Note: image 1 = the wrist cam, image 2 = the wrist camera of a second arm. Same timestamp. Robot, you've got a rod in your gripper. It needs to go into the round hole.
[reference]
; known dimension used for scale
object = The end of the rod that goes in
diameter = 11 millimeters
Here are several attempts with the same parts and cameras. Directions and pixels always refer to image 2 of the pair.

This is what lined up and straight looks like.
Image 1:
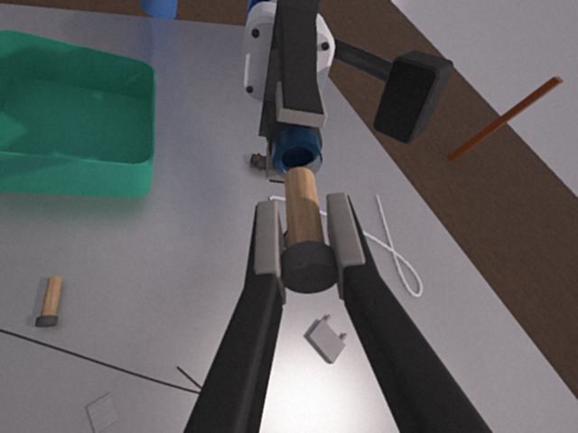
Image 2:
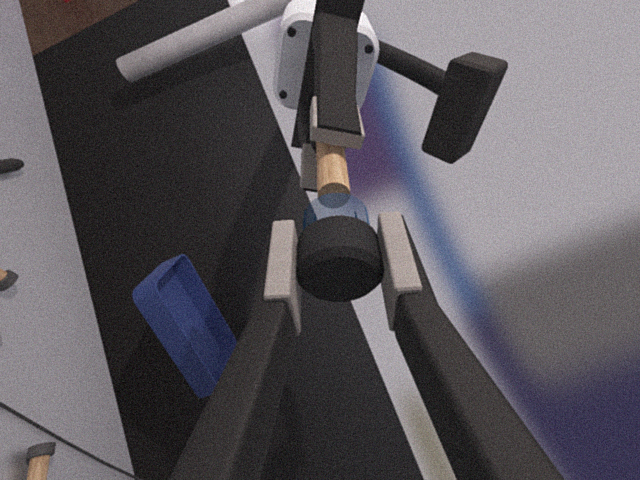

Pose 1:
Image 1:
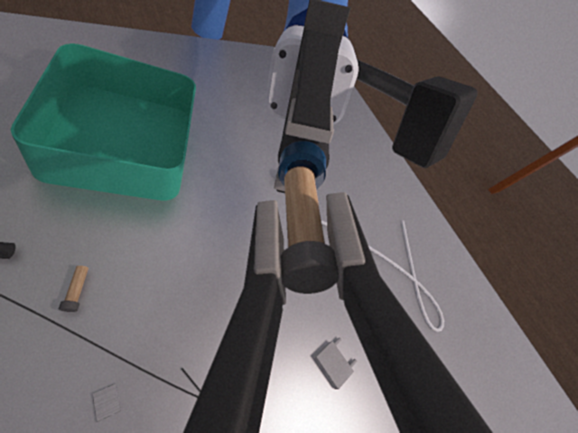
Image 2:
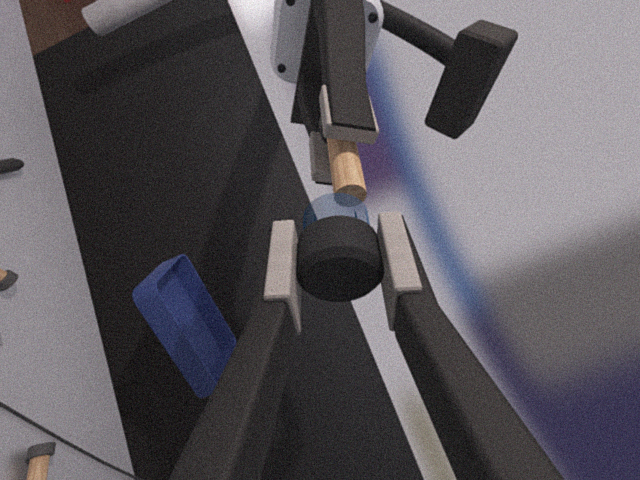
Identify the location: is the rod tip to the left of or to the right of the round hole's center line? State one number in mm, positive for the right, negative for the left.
5.5
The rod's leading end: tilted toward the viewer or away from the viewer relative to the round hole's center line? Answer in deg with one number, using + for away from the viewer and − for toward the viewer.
8
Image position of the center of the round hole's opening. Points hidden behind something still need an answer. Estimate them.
(335, 218)
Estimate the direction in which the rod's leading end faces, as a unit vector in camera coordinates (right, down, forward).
[0.04, 0.80, -0.60]

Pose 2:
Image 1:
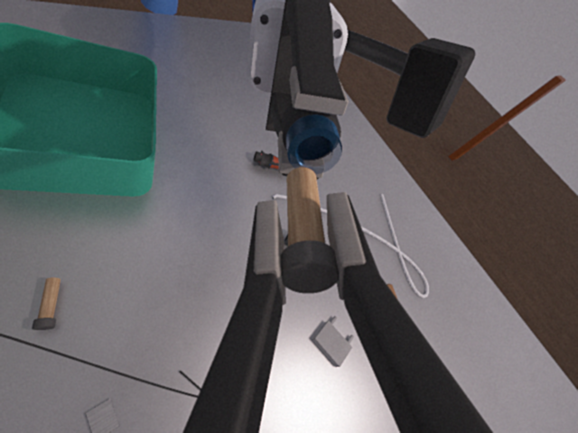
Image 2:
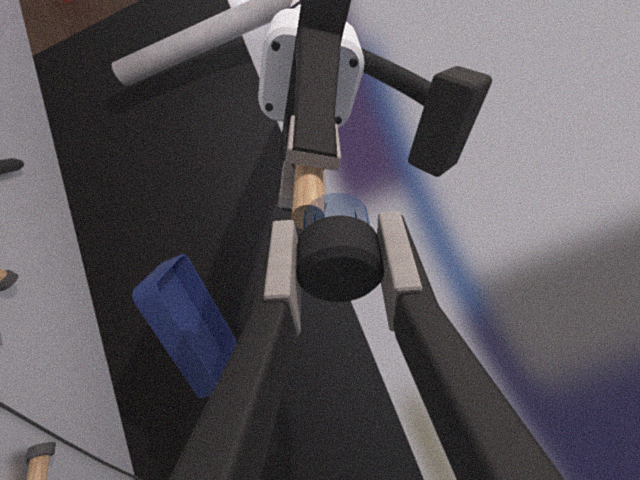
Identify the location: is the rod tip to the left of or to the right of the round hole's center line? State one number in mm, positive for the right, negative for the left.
-8.7
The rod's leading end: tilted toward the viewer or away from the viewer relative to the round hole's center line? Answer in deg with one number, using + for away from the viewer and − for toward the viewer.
-1
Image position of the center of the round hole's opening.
(335, 218)
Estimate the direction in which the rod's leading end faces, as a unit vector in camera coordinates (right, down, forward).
[-0.01, 0.69, -0.72]

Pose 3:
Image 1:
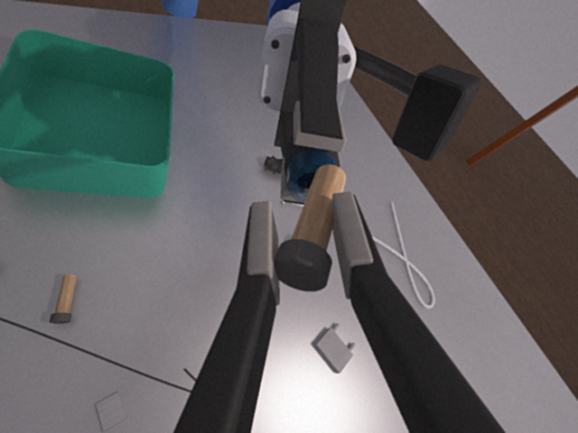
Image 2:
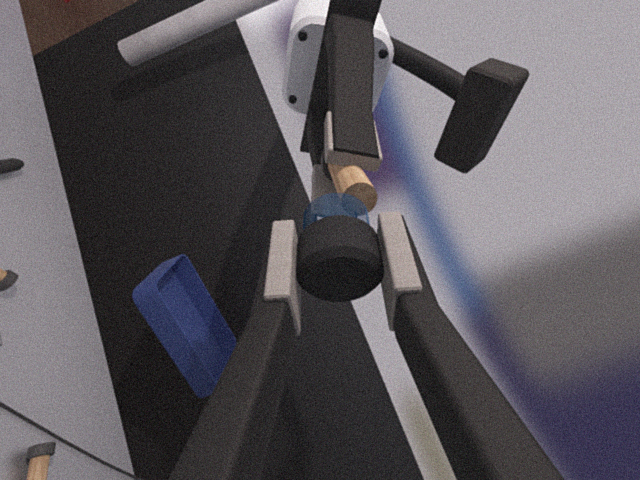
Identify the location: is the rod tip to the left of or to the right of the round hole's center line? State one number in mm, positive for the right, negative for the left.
7.9
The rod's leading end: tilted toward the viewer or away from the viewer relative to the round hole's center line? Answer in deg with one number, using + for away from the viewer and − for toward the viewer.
-15
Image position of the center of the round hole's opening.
(335, 218)
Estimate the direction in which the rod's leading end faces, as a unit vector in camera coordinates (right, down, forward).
[0.06, 0.48, -0.87]

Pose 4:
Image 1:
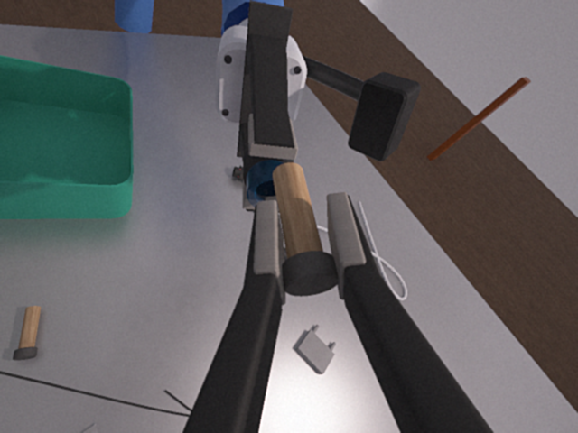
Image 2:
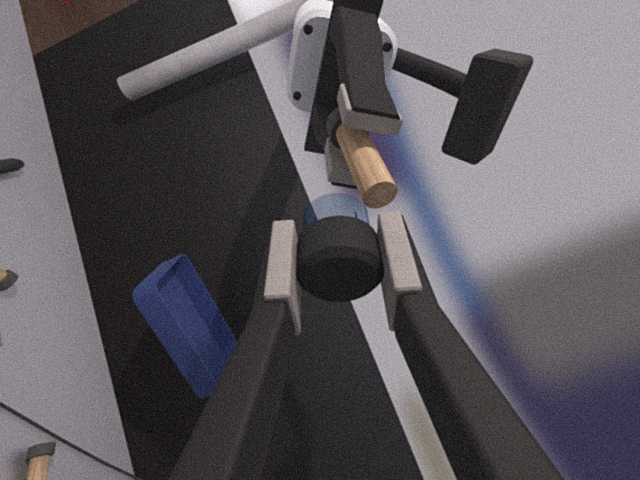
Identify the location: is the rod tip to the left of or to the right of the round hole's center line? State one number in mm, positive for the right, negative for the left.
14.5
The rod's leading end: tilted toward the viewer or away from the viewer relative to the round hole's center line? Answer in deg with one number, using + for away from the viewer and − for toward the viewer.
6
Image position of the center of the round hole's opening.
(335, 218)
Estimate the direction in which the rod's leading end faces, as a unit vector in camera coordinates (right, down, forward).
[0.17, 0.75, -0.64]
